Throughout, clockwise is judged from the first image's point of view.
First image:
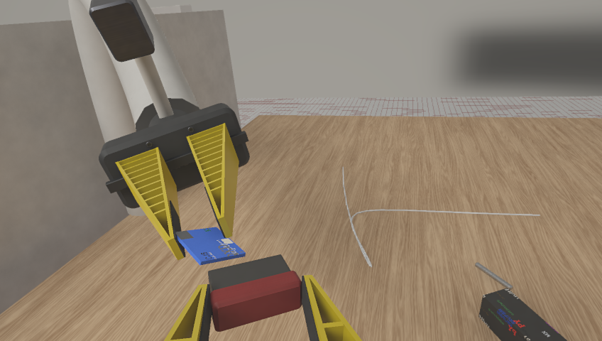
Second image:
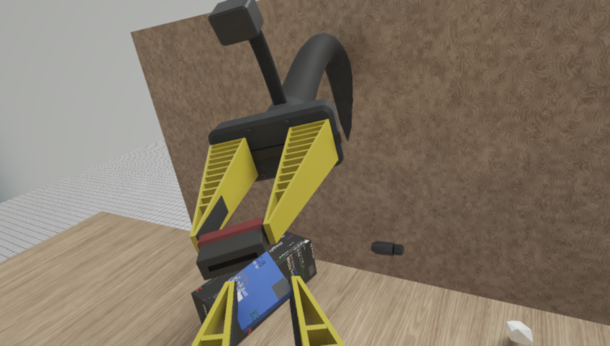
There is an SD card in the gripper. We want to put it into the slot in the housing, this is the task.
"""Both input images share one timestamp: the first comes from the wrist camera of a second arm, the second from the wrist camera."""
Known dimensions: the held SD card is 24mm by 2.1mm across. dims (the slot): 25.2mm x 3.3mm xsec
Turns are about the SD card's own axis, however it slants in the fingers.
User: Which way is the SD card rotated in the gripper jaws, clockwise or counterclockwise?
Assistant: Clockwise

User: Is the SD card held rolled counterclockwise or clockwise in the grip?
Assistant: Clockwise

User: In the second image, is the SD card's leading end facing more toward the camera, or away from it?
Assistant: Away
